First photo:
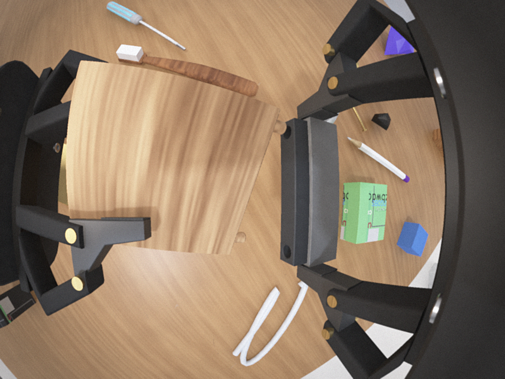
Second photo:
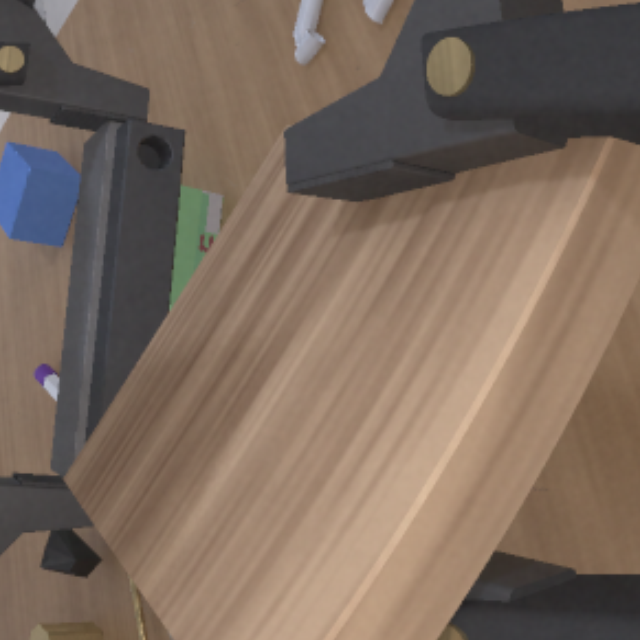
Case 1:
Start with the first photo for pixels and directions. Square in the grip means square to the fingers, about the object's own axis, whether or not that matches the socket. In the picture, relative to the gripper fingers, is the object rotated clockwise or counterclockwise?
It's rotated clockwise.

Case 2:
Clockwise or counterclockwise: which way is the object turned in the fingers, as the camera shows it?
clockwise

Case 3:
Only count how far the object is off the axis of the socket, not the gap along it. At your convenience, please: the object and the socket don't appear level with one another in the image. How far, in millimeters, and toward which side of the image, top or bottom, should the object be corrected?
Toward the bottom, 2 mm

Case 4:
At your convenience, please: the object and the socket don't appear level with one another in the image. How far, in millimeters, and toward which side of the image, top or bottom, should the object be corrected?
Toward the bottom, 2 mm

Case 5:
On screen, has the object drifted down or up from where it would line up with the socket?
Up

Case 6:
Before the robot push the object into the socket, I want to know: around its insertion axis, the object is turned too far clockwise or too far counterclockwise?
Too far clockwise

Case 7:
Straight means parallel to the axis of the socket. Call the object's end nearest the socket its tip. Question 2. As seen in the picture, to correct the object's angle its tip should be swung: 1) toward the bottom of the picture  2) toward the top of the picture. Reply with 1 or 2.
2

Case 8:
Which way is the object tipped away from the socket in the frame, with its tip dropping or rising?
dropping

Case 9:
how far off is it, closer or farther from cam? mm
farther, 5 mm
